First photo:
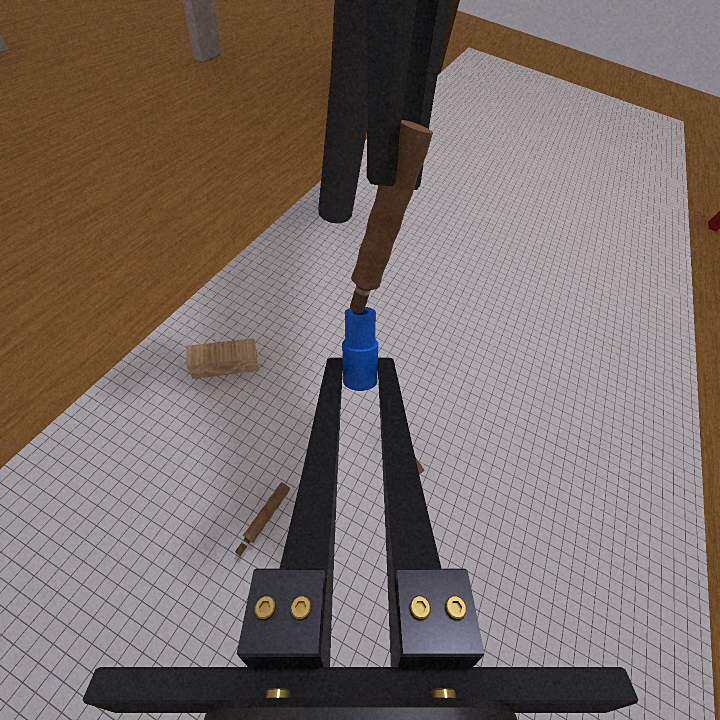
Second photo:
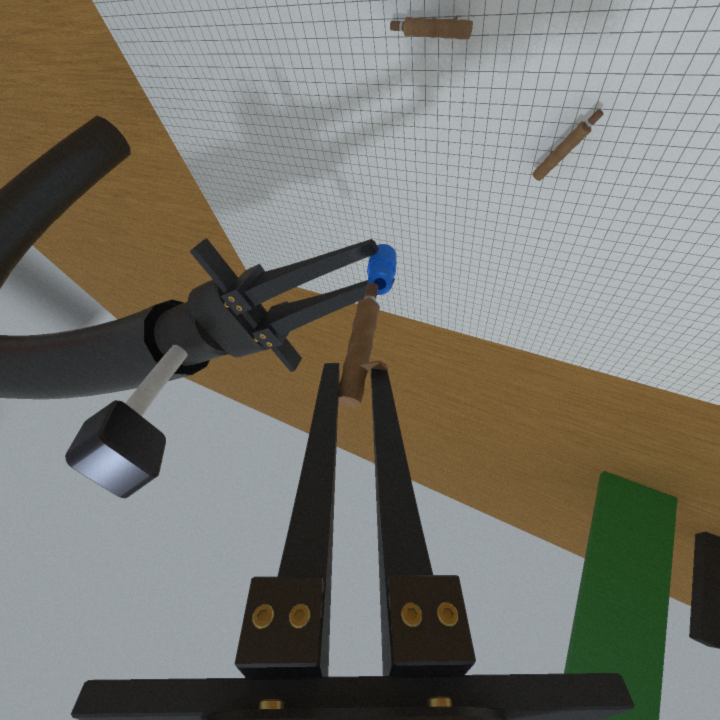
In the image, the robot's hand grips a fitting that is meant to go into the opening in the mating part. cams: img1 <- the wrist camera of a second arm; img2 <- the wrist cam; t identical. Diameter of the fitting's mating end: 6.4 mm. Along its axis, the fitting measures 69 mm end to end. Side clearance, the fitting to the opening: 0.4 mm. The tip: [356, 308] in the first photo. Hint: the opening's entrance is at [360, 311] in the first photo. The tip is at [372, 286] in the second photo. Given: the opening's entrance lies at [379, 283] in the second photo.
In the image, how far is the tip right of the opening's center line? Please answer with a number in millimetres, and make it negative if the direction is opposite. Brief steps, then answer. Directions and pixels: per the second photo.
Tip at [372, 286], opening at [379, 283]
Gap along the axis ≈ 2.8 mm
Pushed straight in, it lands at [373, 284]
Its miss has a component of 6.6 px left
Scale that way ≈ 1.82 px/mm
Offset = 6.6 / 1.82 = 3.6 mm
Answer: -3.6

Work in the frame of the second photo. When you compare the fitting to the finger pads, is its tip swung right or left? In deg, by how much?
10 deg right

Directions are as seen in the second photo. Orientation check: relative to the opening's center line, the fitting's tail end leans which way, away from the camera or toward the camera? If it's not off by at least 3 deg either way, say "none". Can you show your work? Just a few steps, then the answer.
If it were straight, the fitting would be seen about 28° from end-on
It's seen about 49° from end-on
Its tail end leans 49 - 28 = 21° away from the camera, so its tip points toward the camera
Answer: away

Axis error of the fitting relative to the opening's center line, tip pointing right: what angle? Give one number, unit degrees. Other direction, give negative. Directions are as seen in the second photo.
2
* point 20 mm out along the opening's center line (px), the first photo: [360, 266]
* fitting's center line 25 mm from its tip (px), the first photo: [373, 256]
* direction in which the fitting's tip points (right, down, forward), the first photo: [-0.27, 0.71, 0.65]
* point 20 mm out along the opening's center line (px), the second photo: [377, 302]
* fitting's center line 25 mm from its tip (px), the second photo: [364, 323]
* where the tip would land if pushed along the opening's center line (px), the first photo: [356, 314]
